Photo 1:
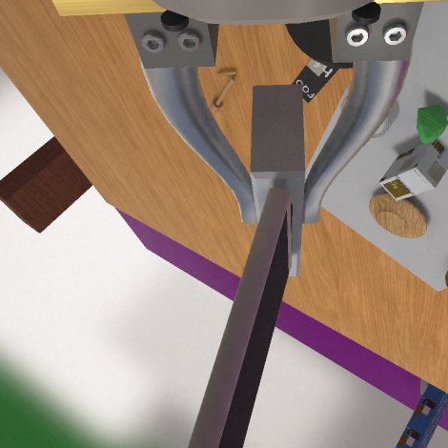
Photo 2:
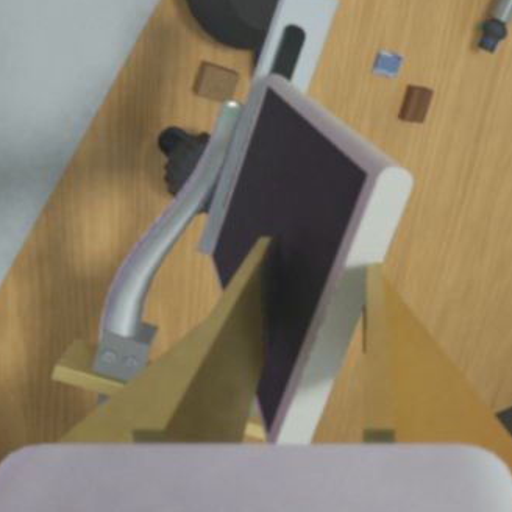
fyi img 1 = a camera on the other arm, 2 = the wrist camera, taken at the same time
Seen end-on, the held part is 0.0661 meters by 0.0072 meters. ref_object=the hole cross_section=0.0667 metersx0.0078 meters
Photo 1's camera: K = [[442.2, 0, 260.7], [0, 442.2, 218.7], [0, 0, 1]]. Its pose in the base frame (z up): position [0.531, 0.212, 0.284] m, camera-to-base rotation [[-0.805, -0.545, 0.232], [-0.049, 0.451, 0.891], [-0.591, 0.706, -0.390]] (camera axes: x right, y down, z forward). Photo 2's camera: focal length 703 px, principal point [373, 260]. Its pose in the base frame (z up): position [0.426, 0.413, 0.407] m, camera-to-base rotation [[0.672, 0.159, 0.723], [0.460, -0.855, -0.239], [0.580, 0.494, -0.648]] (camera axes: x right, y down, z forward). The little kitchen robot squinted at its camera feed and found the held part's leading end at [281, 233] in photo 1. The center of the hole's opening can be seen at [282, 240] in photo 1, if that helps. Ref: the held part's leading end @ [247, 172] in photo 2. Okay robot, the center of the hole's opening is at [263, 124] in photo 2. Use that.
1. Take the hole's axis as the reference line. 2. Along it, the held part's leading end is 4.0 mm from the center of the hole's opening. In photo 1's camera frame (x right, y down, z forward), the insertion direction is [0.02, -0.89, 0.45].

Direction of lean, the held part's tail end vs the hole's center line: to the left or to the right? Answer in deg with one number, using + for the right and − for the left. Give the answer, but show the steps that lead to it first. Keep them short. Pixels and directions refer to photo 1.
Tip at [281, 233]
50 mm back along its center line: [243, 366]
If it were straight, that would be at [282, 371]
The difference has a component of 39.0 px to the left
At about 3.04 px/mm, that's 39.0 / 3.04 = 12.8 mm
Its tail end leans asin(12.8 / 50) = 15° that way, so its tip points to the right
Answer: -15
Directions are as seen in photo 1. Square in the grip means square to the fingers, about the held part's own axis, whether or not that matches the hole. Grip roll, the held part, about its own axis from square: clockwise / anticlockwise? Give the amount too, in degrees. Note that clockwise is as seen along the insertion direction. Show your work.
Across its tip, its midline runs from [272, 231] to [291, 235]
Square in the fingers, that would run from [273, 232] to [290, 233]
So it's rolled about 22° clockwise
Answer: Clockwise, 22°
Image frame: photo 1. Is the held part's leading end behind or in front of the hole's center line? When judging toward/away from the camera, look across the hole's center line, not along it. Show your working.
Tip at [281, 233], hole at [282, 240]
Gap along the axis ≈ 4.0 mm
Pushed straight in, it lands at [281, 223]
Its miss has a component of 17.1 px toward the viewer
Scale that way ≈ 1.07 px/mm
Offset = 17.1 / 1.07 = 16.0 mm
Answer: In front
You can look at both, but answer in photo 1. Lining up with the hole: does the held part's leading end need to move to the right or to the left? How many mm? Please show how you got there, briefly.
Tip at [281, 233], hole at [282, 240]
Gap along the axis ≈ 4.0 mm
Pushed straight in, it lands at [281, 223]
Its miss has a component of 0.7 px to the left
Scale that way ≈ 2.52 px/mm
Offset = 0.7 / 2.52 = 0.3 mm
Answer: Right, 0.3 mm
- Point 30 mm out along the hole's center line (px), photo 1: [283, 312]
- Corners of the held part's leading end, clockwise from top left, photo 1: [268, 186], [290, 190], [291, 266], [275, 262]
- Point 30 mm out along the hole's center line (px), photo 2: [256, 138]
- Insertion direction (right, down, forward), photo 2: [-0.08, -0.31, 0.95]
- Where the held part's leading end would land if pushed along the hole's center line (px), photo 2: [248, 169]
